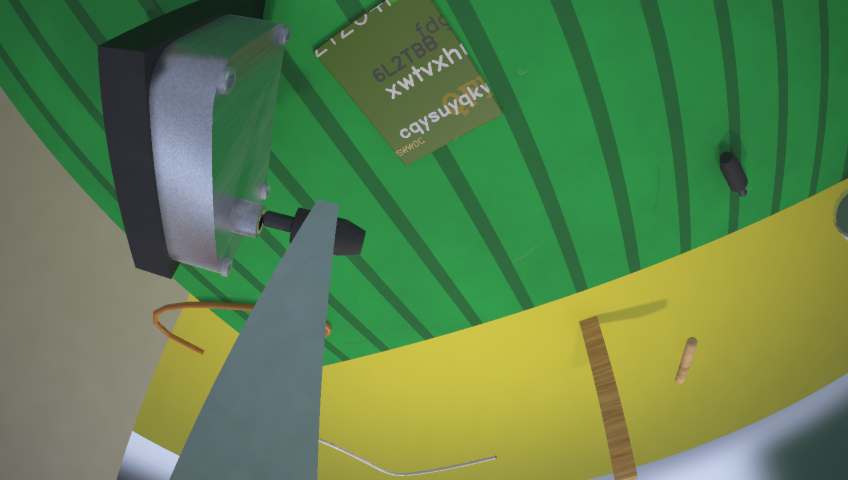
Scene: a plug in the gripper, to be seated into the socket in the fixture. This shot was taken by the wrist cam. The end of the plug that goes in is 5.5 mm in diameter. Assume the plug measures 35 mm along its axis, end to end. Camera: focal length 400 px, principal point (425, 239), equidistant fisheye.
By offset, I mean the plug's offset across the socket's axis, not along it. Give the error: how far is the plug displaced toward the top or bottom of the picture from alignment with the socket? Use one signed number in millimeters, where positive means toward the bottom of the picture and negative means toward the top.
-1.7 mm
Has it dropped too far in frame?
No
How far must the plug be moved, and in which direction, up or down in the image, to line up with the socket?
1.7 mm down
